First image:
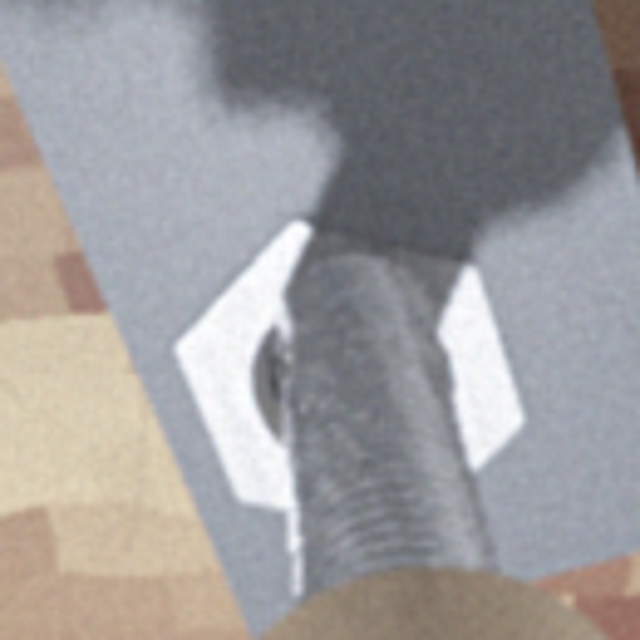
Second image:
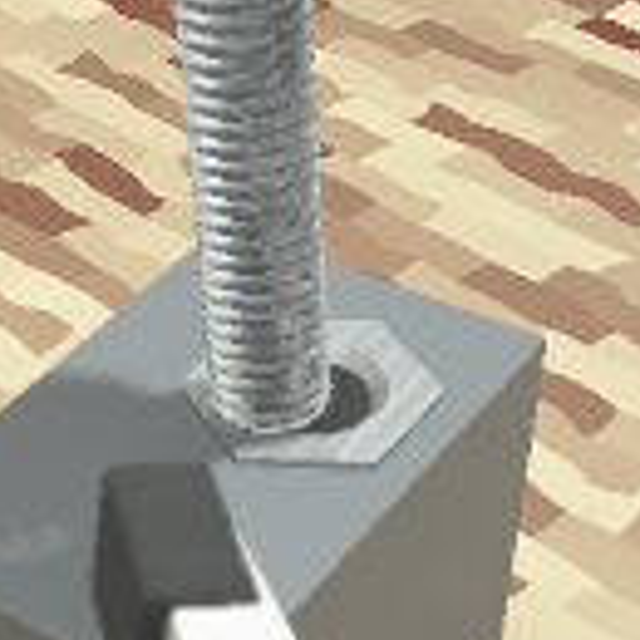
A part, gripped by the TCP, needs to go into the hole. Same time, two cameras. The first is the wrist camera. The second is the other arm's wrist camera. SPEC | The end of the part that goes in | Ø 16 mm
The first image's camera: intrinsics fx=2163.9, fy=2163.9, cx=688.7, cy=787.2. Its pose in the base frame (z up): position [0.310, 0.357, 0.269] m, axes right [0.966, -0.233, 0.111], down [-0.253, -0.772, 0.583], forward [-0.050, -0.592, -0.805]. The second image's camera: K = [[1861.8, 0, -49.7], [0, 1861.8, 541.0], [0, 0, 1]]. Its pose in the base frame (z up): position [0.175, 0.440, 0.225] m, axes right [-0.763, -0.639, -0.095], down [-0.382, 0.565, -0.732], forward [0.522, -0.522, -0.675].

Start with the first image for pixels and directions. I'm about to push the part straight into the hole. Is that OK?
No. Swing the part's tail end 4 deg left and 2 deg away from the camera, pivoting on its tip. Move the part 6.5 mm away from the camera. Then slide it straight in.
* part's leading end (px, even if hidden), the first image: (354, 328)
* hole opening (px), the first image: (353, 385)
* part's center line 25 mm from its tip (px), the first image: (373, 434)
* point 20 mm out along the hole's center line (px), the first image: (350, 478)
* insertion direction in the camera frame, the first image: [-0.11, -0.58, 0.80]
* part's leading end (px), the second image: (270, 400)
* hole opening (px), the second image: (309, 386)
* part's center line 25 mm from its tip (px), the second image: (259, 238)
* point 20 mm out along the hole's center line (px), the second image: (315, 262)
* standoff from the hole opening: 0.8 mm
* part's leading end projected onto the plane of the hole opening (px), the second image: (270, 405)
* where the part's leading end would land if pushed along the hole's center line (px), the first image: (354, 324)
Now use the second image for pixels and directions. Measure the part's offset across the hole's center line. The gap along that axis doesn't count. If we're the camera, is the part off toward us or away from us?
toward us
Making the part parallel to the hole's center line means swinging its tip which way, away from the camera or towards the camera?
away
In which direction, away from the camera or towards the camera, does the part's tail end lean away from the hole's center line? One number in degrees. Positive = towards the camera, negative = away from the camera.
-2
